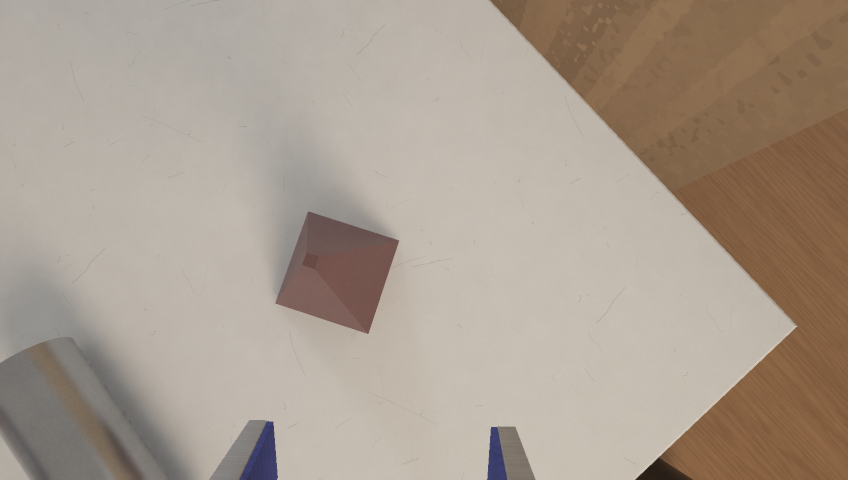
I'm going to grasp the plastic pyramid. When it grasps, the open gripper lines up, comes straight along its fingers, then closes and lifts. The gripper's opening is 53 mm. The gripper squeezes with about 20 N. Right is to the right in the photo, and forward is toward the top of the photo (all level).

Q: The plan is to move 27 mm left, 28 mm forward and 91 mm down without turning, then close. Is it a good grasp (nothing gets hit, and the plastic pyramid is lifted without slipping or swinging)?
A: No.
